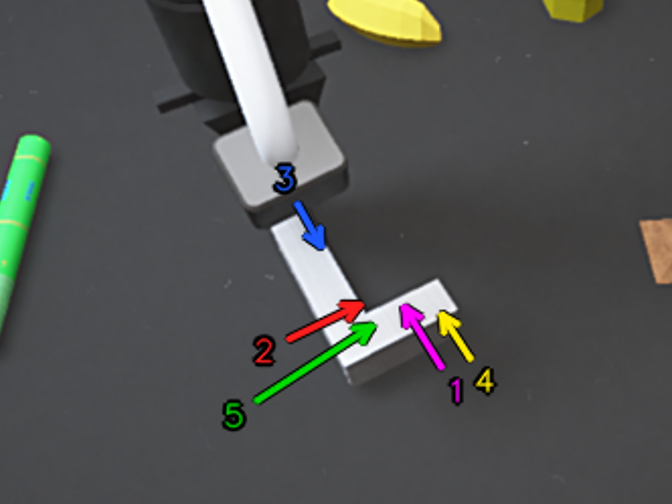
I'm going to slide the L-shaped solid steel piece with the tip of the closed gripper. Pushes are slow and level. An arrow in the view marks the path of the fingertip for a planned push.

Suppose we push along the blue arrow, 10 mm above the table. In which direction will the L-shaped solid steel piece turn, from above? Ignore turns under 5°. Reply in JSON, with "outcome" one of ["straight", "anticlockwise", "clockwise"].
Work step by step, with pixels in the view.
The push goes from [297, 204] to [321, 246].
In the view, it goes mostly down.
The center of mass is at [351, 302].
The push's line passes through the center of mass.
Pushing down, through the center of mass, slides it with almost no turn.
Answer: {"outcome": "straight"}
